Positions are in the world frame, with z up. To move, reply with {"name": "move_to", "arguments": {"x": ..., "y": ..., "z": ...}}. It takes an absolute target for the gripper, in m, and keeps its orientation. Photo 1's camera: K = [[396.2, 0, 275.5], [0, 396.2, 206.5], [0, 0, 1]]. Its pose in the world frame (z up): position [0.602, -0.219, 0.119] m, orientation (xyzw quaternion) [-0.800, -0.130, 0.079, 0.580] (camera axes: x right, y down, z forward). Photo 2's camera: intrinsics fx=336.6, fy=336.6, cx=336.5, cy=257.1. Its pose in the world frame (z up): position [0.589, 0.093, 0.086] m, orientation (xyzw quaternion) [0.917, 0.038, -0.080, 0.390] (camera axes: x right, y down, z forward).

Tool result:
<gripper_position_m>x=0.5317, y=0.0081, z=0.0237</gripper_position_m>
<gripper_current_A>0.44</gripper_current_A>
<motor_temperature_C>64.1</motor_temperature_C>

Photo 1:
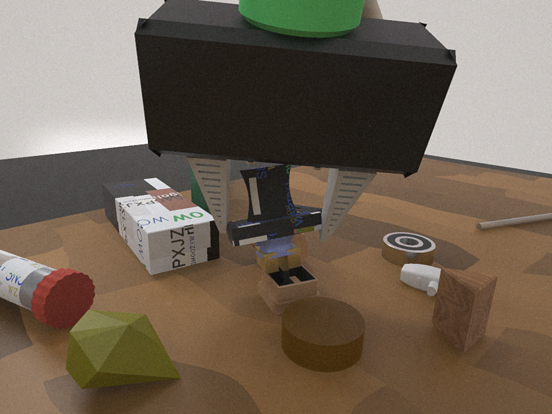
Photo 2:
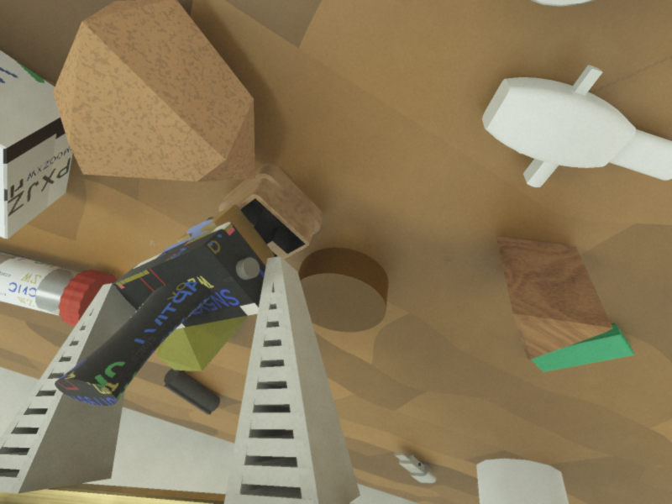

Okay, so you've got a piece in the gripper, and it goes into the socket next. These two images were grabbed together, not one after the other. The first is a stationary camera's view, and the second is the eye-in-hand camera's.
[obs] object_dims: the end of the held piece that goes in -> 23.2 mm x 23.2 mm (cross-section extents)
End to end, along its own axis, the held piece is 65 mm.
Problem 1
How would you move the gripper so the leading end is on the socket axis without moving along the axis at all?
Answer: {"name": "move_to", "arguments": {"x": 0.5392, "y": 0.0068, "z": 0.0237}}
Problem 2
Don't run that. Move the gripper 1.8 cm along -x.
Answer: {"name": "move_to", "arguments": {"x": 0.5137, "y": 0.0081, "z": 0.0237}}
